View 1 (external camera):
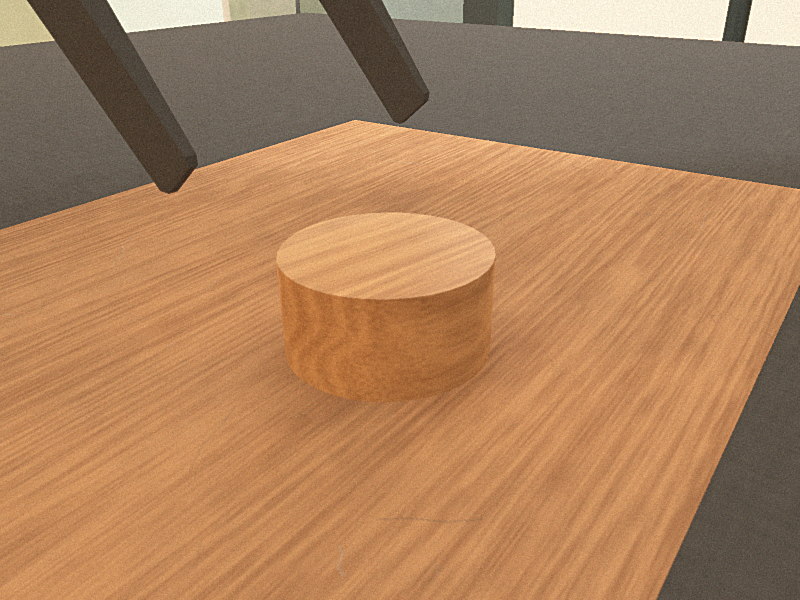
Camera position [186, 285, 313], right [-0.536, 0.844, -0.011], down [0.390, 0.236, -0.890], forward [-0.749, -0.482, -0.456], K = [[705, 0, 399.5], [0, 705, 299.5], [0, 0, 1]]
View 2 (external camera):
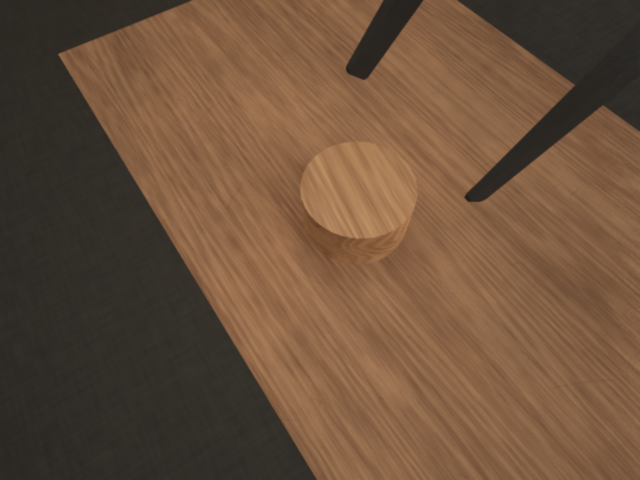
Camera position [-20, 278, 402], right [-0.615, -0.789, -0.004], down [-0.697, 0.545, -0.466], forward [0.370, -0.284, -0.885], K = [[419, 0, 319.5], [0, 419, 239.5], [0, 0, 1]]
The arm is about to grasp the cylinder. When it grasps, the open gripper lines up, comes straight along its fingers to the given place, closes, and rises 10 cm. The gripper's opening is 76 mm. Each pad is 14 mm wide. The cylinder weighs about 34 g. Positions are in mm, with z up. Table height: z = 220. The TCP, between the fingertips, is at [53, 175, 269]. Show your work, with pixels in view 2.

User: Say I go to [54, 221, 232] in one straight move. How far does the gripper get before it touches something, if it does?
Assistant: Path of the gripper's tip: [408, 132] to [319, 232]
Height above the table: 49 mm to 12 mm
Nothing is in the way.
Answer: All the way
